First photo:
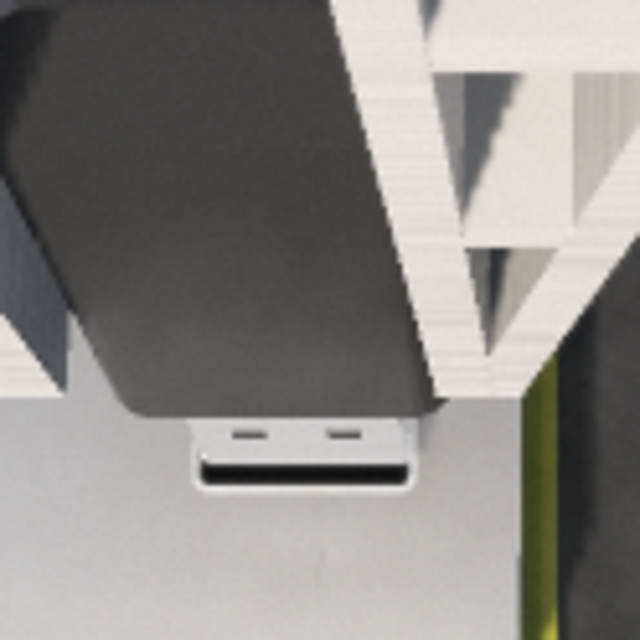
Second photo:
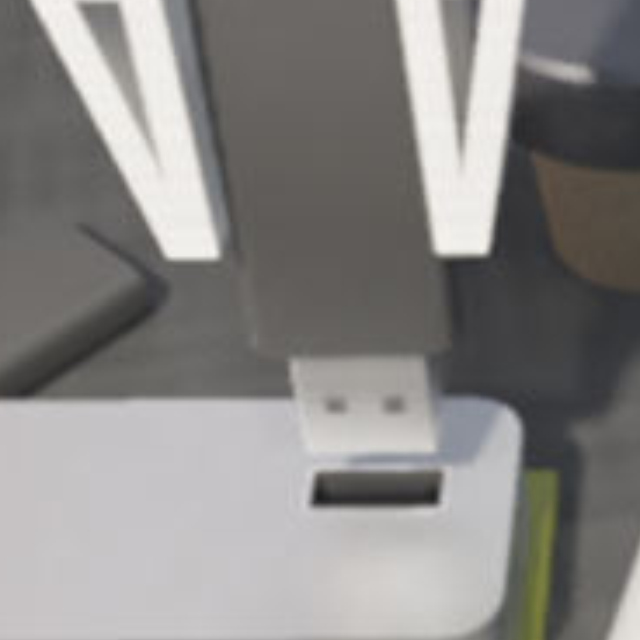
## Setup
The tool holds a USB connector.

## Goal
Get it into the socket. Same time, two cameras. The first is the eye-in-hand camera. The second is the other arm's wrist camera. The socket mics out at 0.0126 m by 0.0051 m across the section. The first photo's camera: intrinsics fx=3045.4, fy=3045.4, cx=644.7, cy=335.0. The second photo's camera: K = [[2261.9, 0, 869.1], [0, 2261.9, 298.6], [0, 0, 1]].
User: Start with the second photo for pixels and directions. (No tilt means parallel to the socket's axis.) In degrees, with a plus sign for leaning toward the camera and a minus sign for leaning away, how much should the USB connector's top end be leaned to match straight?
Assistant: +8.9°

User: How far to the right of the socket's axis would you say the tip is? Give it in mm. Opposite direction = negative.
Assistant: +0.8

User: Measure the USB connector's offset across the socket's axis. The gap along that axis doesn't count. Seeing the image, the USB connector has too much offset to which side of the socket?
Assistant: The right

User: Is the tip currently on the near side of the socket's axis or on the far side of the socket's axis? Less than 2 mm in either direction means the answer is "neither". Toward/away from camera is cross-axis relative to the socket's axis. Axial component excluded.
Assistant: neither
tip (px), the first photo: (308, 427)
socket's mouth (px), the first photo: (304, 444)
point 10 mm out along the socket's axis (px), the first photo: (289, 417)
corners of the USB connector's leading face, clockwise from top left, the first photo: (207, 390), (413, 390), (411, 464), (203, 464)
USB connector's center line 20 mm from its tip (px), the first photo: (268, 309)
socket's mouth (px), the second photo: (377, 489)
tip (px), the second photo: (376, 439)
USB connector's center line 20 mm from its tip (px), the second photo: (347, 260)
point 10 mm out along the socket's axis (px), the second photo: (363, 416)
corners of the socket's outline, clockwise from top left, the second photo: (314, 469), (446, 468), (440, 508), (306, 509)
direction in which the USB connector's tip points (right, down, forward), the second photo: [0.00, 0.82, 0.57]
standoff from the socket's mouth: 6.9 mm
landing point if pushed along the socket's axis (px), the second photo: (385, 489)
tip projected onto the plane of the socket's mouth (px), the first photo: (318, 445)

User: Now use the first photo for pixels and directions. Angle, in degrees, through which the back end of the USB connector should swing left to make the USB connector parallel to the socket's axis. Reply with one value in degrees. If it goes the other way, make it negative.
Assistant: -1.2
